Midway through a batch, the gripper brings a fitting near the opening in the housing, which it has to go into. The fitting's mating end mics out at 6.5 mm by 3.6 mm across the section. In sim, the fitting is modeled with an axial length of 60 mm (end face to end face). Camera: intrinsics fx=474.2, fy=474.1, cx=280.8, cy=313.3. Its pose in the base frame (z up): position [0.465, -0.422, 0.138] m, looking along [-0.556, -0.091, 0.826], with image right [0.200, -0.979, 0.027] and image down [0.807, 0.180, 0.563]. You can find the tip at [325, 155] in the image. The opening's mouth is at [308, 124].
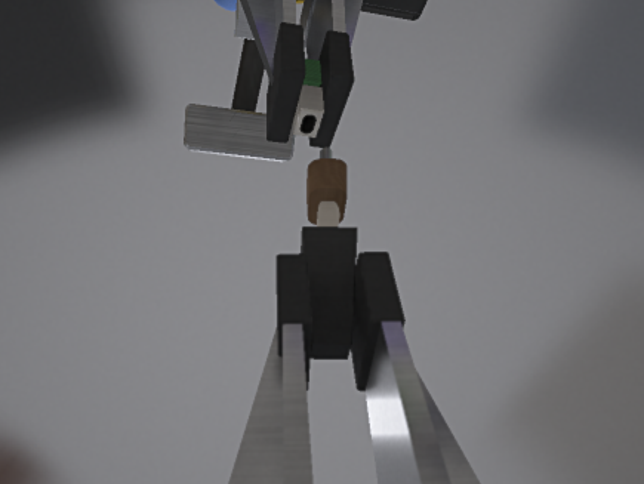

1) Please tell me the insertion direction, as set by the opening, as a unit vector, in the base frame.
[-0.97, -0.18, -0.15]

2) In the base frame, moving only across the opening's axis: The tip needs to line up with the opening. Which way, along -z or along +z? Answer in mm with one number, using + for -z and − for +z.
+0.6

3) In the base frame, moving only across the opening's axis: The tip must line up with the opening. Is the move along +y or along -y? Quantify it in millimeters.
4.4 mm +y

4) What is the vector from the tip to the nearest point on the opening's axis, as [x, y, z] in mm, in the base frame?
[-0.7, 4.4, -0.6]

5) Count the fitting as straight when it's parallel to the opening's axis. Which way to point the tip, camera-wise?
Toward the camera.

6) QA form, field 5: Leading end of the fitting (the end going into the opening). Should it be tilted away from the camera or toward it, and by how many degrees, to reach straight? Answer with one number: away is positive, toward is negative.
-2°

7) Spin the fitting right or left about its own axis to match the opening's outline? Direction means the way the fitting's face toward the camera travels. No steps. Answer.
right

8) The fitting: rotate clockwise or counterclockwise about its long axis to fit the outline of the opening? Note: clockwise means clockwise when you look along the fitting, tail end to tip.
clockwise

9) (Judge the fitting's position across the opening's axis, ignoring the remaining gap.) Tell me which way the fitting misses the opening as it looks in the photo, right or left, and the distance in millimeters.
Right, 4.4 millimeters

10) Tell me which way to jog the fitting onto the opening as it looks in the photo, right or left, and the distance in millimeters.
Left, 4.4 millimeters

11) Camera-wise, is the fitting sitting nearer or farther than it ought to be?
farther

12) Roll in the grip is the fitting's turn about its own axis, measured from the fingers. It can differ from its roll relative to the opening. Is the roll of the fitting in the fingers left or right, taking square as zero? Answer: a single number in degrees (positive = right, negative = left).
0

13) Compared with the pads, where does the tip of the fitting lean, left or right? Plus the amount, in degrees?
3 degrees right
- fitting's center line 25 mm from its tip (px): [327, 226]
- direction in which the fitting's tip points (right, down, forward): [0.02, -0.89, 0.46]
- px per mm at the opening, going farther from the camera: 2.7
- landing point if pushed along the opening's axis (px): [323, 125]
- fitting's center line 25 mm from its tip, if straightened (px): [331, 227]
